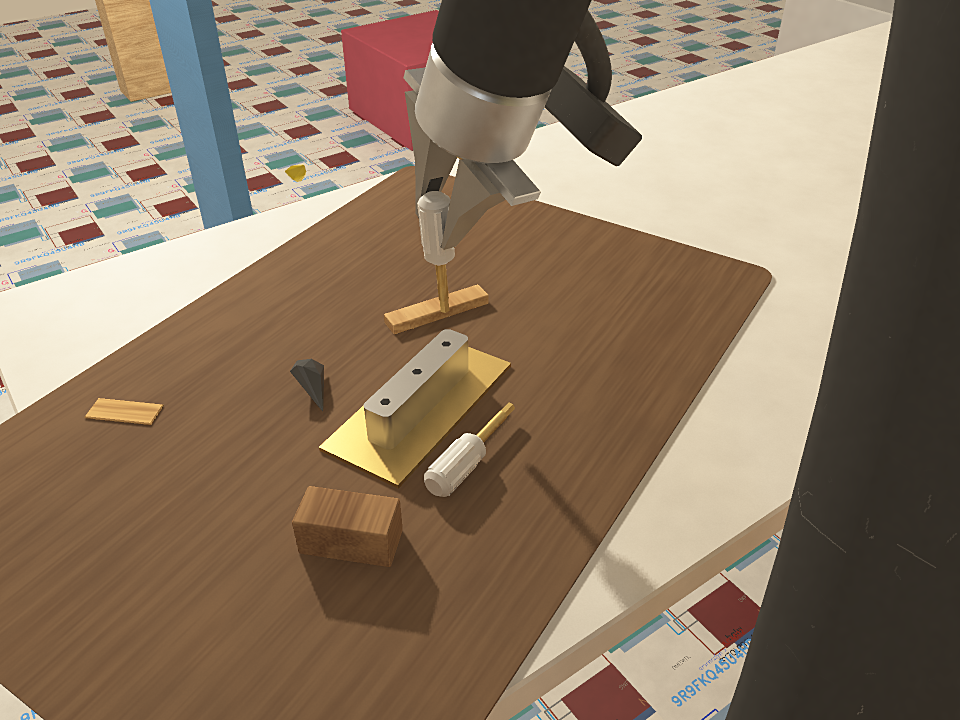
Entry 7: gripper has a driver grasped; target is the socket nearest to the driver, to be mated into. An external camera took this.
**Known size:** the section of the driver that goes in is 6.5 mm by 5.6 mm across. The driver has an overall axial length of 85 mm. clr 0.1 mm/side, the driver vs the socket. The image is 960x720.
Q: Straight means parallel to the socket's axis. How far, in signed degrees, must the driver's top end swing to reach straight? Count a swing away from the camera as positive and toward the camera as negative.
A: +3°

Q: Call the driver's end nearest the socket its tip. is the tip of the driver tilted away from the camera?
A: yes

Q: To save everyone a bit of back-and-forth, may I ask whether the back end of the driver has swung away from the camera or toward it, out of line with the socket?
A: Toward

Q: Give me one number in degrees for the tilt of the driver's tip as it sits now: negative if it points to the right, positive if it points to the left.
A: -3°

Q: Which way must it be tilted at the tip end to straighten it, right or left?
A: left
